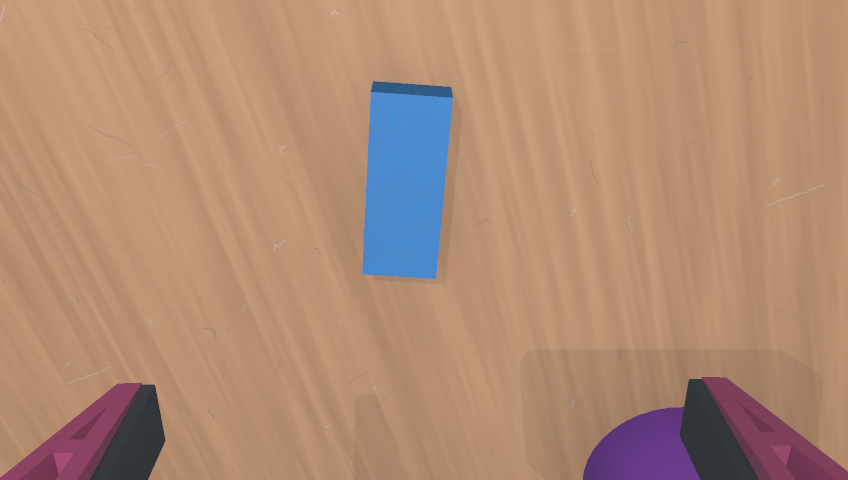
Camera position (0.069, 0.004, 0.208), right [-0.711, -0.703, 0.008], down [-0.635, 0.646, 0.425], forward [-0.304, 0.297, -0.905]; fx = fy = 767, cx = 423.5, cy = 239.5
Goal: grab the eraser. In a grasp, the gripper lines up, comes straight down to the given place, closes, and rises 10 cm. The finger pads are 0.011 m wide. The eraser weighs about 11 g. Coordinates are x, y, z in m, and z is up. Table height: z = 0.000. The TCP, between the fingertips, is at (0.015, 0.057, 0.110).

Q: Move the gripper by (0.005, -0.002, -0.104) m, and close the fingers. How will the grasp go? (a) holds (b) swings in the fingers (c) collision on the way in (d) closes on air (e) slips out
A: a
